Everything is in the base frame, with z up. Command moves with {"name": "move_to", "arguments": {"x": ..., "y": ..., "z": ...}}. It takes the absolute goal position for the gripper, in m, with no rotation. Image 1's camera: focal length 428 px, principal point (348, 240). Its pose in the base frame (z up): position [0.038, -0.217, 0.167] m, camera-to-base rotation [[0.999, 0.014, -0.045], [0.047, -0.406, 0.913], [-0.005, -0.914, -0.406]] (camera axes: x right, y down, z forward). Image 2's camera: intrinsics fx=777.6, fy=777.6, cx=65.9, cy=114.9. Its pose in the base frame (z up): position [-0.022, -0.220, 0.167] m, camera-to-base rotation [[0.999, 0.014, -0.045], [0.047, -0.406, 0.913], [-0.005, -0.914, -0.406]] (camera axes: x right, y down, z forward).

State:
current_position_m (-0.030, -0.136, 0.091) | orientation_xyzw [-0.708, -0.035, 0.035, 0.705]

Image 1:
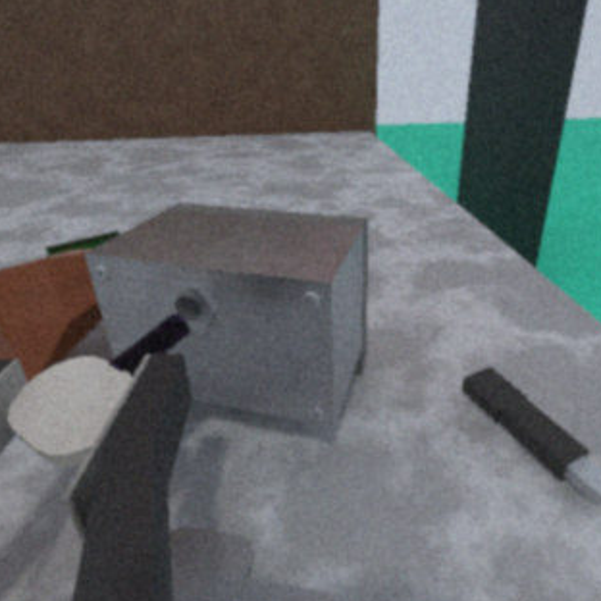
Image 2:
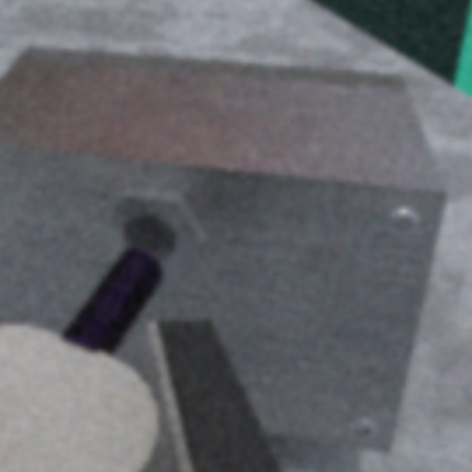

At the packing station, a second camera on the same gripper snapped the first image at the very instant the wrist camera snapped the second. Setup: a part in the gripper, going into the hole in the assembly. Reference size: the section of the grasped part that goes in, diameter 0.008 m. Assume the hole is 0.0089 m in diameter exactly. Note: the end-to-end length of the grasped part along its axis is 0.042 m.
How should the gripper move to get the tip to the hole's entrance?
{"name": "move_to", "arguments": {"x": -0.029, "y": -0.132, "z": 0.094}}
